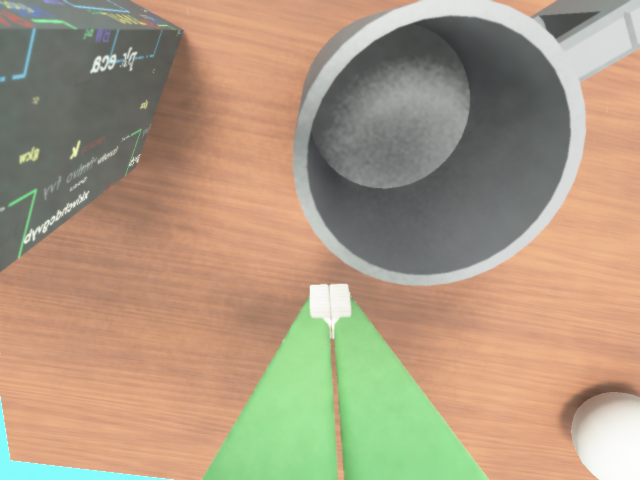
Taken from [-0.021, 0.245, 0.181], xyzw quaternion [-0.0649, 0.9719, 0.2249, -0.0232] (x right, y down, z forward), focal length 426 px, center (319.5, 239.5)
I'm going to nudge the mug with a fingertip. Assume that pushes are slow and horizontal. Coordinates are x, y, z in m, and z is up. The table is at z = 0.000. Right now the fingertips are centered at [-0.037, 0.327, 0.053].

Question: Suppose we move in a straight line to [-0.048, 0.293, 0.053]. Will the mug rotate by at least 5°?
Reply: No
